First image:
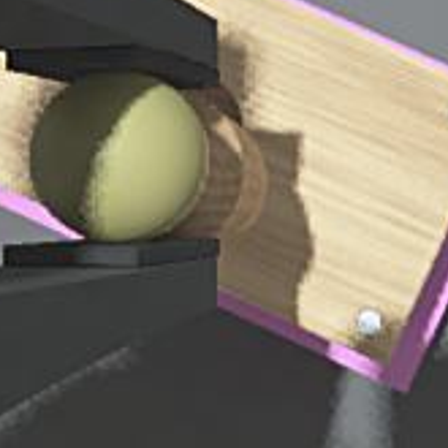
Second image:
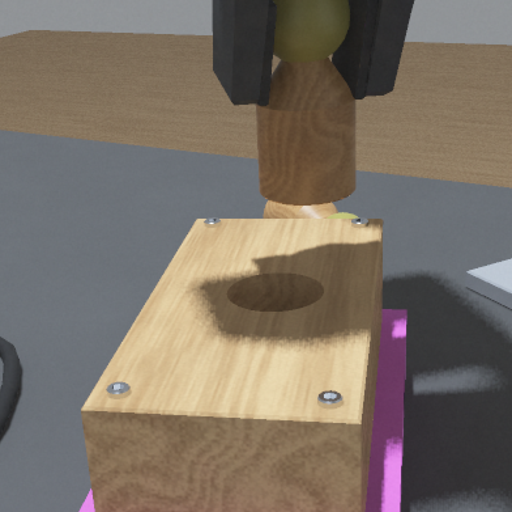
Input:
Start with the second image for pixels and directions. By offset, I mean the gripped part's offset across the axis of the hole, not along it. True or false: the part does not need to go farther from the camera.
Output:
True
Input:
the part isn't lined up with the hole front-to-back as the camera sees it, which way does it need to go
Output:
forward, toward the camera
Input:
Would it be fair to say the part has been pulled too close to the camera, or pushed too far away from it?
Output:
pushed
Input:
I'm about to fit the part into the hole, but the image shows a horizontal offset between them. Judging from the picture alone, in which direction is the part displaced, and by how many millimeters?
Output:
Right, 7.6 mm.
